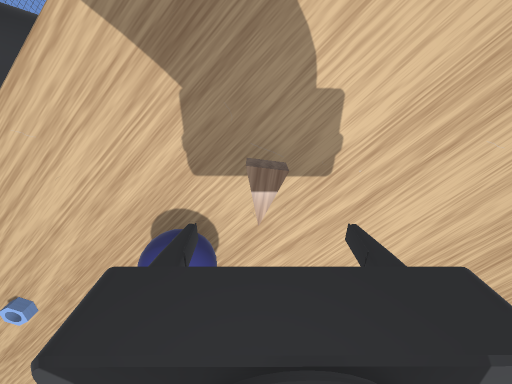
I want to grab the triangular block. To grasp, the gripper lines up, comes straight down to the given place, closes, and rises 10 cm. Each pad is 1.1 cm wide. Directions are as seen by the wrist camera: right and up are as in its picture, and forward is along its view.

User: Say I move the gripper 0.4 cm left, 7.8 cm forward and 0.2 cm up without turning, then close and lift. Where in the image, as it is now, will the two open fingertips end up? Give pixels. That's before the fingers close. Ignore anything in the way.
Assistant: (215, 214) and (307, 214)

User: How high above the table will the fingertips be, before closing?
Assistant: 0.4 cm

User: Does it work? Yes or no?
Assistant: Yes
